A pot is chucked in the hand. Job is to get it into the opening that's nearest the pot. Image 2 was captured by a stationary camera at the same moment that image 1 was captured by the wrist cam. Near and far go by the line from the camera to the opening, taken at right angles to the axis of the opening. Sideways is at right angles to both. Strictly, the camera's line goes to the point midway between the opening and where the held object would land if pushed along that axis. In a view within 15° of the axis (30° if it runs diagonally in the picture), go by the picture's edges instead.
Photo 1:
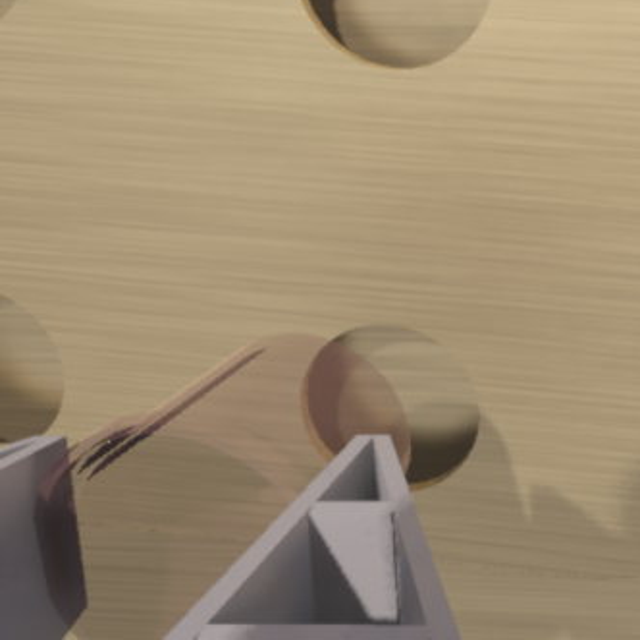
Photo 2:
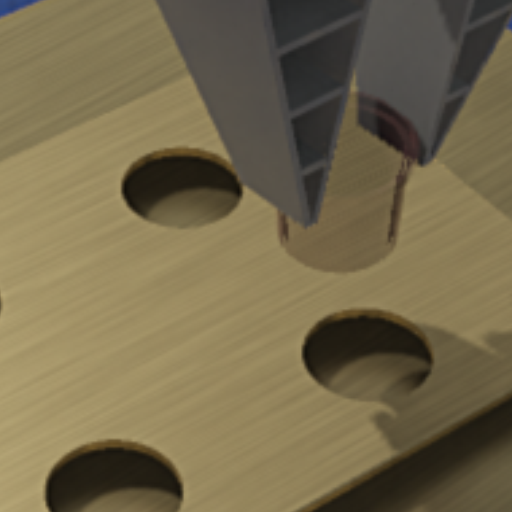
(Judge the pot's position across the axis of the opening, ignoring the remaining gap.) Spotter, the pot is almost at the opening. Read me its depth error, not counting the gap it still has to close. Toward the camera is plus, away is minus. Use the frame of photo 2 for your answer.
-7.7 mm

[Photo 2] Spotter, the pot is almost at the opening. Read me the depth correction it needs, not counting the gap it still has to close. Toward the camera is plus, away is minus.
+7.7 mm

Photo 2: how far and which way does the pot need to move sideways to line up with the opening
7.9 mm right

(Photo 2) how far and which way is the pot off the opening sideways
7.9 mm left

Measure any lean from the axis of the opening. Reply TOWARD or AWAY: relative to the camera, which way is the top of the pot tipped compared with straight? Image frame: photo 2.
TOWARD

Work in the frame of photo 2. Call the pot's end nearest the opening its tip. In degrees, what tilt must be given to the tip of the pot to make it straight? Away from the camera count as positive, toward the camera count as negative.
-4°
